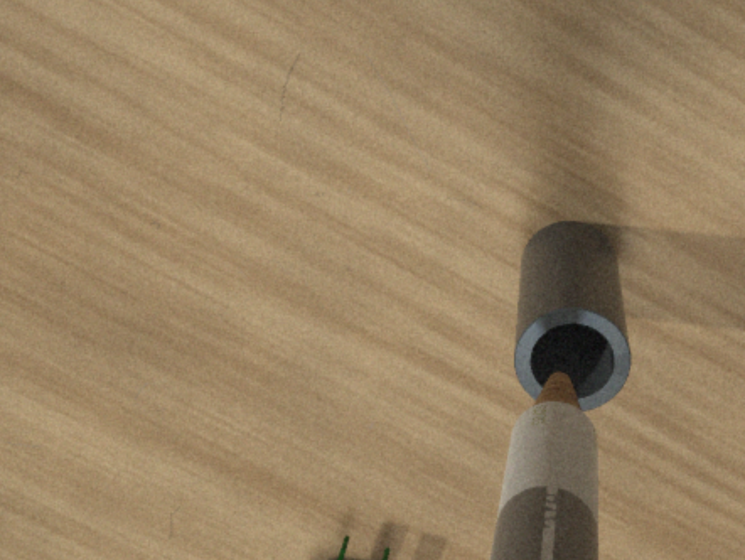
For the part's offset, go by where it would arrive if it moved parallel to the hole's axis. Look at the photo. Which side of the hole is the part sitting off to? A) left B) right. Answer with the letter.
A
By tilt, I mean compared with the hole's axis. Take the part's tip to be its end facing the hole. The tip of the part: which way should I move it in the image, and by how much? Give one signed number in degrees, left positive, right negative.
2°
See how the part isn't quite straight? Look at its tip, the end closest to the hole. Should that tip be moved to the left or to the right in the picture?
Left
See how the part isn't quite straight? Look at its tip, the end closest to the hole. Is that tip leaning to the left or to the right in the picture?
Right
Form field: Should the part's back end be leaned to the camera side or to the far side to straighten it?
The back end should be leaned 6° to the far side.
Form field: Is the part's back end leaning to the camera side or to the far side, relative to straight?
The back end leans 6° to the camera side.
